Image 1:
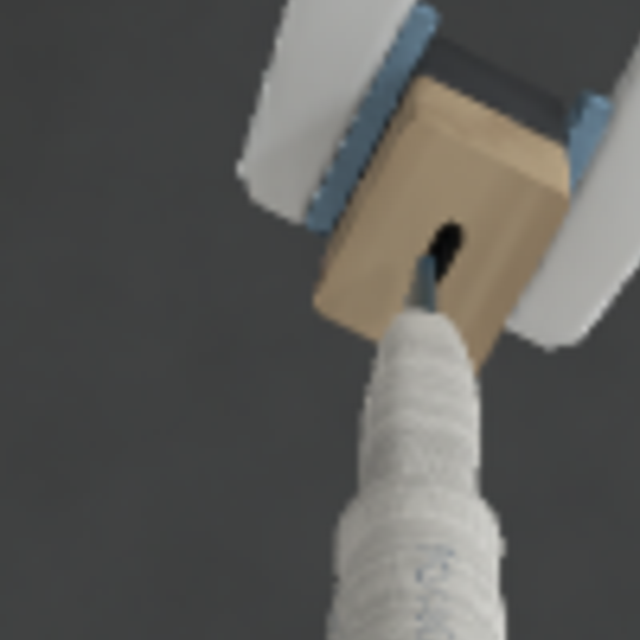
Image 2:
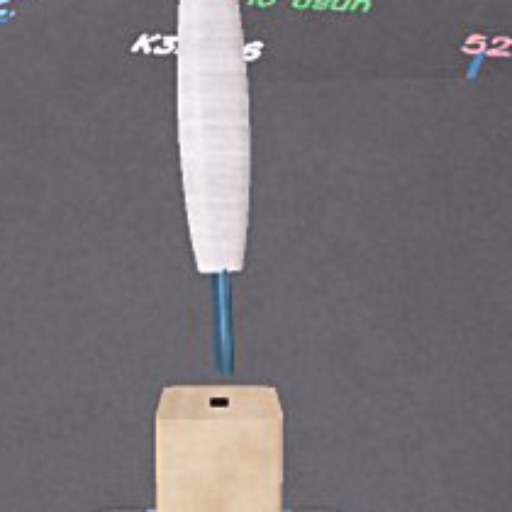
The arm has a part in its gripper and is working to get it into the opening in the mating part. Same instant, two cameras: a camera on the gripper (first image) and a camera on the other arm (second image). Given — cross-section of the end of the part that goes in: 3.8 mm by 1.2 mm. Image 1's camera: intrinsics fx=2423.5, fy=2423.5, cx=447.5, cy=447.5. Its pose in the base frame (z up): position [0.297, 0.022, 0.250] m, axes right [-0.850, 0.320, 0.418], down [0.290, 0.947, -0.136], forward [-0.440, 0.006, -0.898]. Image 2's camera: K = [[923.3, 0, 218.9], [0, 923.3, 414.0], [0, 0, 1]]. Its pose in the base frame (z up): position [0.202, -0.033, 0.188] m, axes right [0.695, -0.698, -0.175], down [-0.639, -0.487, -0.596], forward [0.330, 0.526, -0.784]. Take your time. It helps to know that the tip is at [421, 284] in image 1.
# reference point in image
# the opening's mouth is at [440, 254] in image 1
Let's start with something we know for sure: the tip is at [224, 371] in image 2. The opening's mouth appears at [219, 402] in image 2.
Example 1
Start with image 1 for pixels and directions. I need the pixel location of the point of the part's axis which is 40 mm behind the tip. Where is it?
[417, 602]
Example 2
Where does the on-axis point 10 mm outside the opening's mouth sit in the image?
[434, 310]
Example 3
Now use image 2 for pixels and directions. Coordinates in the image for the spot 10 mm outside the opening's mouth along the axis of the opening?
[219, 292]
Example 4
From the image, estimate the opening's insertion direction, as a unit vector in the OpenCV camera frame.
[0.00, 0.97, 0.23]
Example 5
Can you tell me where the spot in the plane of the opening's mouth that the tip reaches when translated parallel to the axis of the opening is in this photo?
[224, 398]
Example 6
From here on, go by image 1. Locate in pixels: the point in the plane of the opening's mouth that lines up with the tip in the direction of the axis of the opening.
[423, 270]
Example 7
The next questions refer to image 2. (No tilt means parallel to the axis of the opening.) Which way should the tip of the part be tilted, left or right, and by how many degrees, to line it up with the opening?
Left, 3 degrees
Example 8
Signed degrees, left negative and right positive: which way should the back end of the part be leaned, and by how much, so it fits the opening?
+3°
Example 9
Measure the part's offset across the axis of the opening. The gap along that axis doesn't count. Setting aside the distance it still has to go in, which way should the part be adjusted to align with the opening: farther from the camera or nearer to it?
Nearer
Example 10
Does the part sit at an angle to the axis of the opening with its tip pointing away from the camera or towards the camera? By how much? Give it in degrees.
0°
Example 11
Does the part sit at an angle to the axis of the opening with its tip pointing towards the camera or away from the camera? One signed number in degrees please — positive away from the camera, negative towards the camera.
0
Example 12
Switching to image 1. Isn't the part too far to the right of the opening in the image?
No
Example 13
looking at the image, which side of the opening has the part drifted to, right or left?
left
